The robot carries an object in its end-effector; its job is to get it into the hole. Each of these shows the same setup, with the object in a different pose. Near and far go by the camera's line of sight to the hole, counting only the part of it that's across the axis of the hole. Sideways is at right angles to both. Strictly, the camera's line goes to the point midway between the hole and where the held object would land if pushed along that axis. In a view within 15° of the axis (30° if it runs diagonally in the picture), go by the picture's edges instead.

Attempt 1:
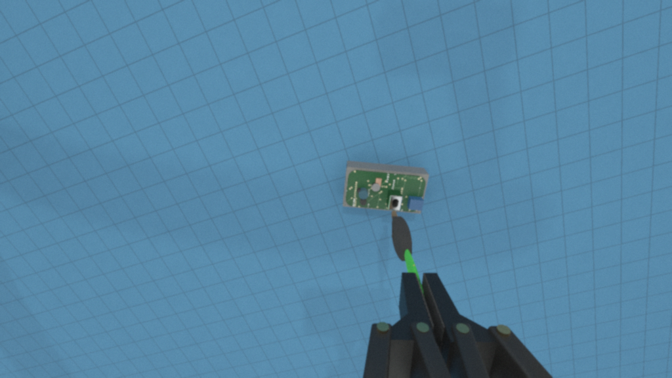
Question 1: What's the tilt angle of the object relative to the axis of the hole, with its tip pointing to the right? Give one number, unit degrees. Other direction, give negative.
0
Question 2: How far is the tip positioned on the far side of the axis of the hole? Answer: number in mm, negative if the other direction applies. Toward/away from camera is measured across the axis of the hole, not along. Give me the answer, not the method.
+7.2
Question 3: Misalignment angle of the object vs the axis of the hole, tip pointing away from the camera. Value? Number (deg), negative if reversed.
0
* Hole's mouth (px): (395, 203)
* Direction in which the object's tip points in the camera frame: [0.05, -0.39, 0.92]

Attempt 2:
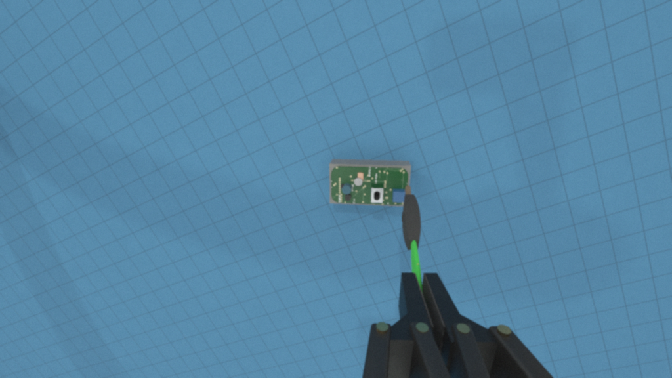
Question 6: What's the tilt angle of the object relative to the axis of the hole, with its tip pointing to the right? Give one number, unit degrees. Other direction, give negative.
+3
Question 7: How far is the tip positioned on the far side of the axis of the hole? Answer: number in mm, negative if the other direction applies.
-5.0
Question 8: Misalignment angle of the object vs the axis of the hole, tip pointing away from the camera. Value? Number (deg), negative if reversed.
-19
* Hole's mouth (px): (376, 195)
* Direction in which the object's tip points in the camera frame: [0.13, -0.62, 0.78]

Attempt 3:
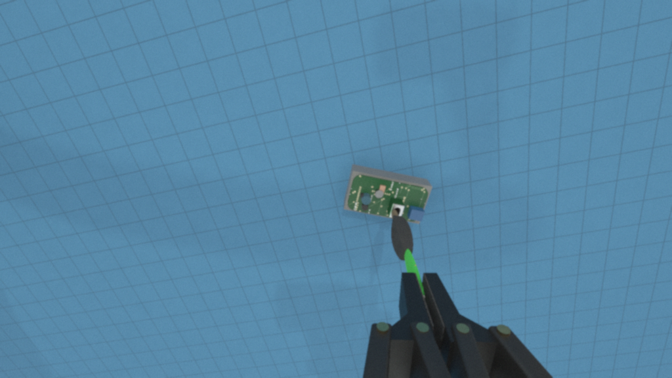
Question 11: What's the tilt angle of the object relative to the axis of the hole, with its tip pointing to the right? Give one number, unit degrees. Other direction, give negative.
0
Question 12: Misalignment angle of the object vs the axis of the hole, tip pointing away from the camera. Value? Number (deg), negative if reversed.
0
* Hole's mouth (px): (396, 211)
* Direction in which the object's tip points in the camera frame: [0.05, -0.39, 0.92]

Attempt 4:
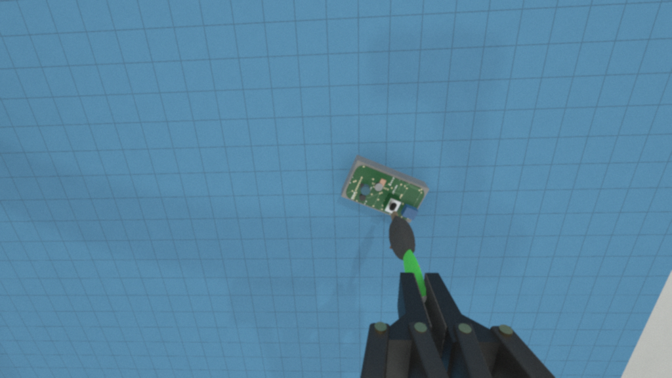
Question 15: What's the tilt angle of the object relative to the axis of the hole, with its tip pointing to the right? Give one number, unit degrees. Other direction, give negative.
0
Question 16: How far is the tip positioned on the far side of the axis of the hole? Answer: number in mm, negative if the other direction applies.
+1.3
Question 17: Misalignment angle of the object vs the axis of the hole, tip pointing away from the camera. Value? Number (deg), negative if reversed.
0
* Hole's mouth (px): (393, 206)
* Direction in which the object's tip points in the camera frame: [0.05, -0.39, 0.92]
